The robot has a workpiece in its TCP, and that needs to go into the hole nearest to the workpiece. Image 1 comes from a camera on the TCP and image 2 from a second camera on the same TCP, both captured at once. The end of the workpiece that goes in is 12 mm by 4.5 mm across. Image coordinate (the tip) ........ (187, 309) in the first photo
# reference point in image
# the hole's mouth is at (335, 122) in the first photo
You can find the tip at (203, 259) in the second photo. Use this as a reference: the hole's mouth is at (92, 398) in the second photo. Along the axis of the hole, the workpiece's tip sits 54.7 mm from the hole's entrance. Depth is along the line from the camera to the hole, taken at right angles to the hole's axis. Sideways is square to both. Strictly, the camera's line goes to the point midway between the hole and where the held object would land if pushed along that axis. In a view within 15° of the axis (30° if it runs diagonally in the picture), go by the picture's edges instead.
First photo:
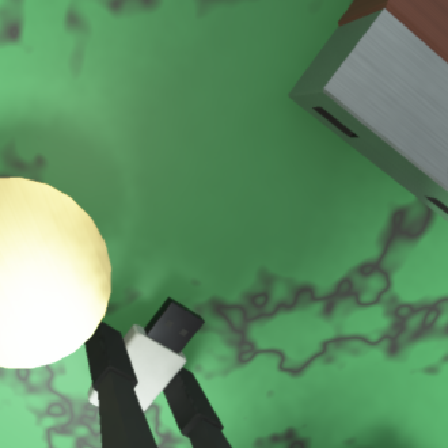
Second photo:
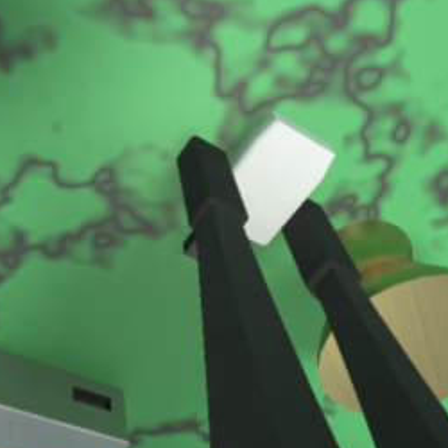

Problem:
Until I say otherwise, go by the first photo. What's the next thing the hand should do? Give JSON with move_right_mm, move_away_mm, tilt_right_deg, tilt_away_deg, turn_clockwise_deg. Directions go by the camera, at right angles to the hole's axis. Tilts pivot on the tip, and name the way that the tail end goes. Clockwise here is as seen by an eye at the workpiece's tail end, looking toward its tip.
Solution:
{"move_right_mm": 0.0, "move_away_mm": 0.0, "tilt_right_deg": 0, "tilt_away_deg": 0, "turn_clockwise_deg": -5}
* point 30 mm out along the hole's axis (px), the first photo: (247, 233)
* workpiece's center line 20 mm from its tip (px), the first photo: (144, 362)
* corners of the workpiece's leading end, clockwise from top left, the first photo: (168, 295), (200, 315), (205, 322), (172, 301)
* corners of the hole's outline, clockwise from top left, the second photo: (72, 385), (110, 397), (112, 411), (72, 399)
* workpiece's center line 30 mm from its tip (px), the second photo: (279, 163)
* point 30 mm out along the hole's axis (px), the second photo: (149, 327)
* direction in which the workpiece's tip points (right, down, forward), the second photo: [-0.52, 0.75, 0.41]
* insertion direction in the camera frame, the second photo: [-0.52, 0.75, 0.41]
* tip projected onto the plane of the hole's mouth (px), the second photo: (92, 398)
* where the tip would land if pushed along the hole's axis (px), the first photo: (335, 122)
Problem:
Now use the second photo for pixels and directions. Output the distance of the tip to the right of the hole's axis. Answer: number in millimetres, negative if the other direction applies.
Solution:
0.0
